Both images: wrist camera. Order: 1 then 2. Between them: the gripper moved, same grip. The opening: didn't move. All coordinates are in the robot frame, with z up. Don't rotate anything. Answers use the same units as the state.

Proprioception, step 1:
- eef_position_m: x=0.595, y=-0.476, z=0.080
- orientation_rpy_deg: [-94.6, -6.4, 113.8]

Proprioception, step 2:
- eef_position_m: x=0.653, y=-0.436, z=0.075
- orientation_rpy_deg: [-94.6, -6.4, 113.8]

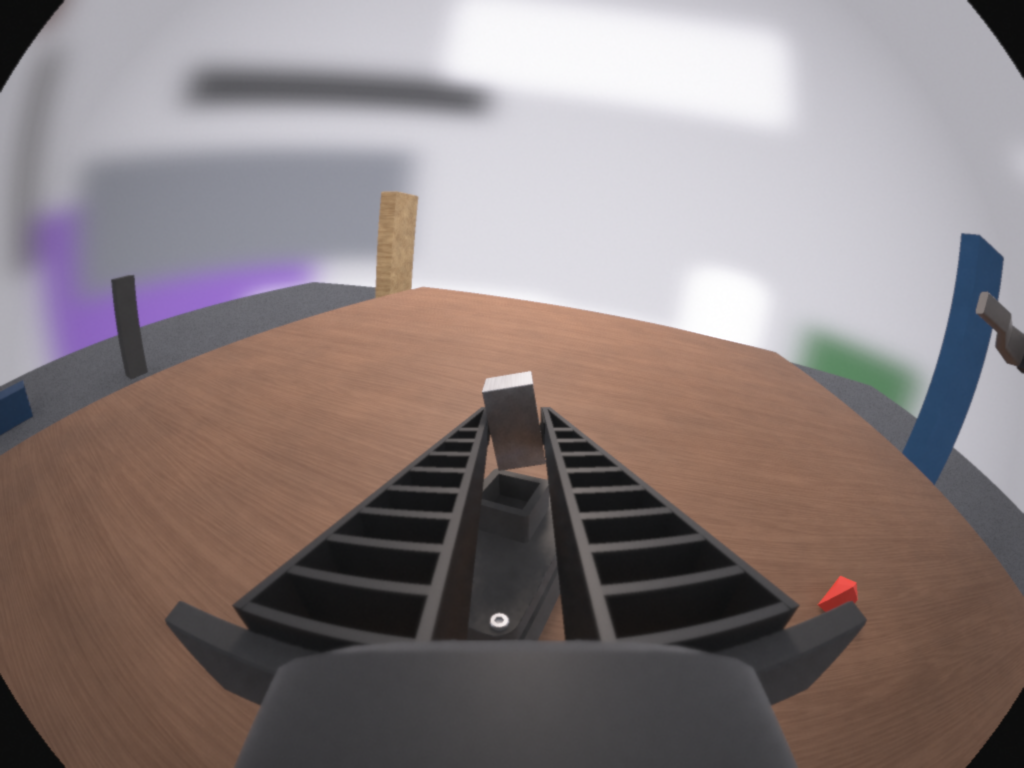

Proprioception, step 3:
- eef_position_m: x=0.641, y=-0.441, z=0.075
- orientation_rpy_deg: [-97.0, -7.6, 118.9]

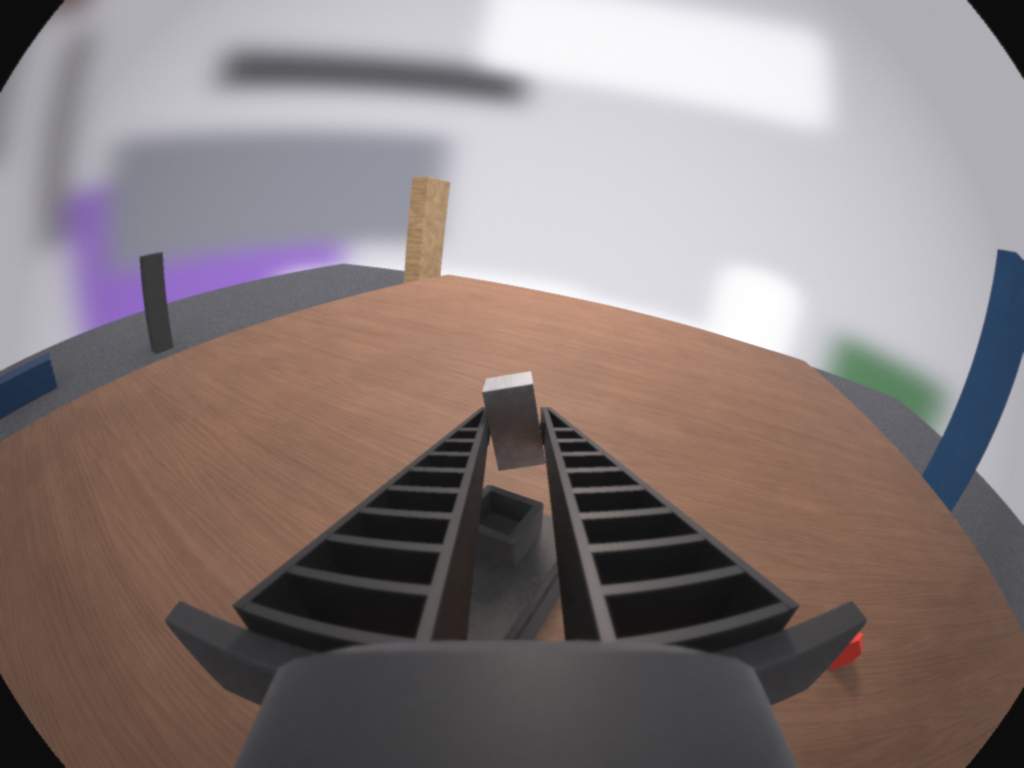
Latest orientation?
[-97.0, -7.6, 118.9]

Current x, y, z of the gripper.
x=0.641, y=-0.441, z=0.075

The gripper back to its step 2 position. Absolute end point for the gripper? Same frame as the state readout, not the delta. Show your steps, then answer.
Now at x=0.641, y=-0.441, z=0.075
Move by x=0.012, y=0.005, z=0.000
x: 0.641 + 0.012 = 0.653
y: -0.441 + 0.005 = -0.436
z: 0.075 + 0.000 = 0.075
So: x=0.653, y=-0.436, z=0.075

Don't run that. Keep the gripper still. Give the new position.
x=0.641, y=-0.441, z=0.075
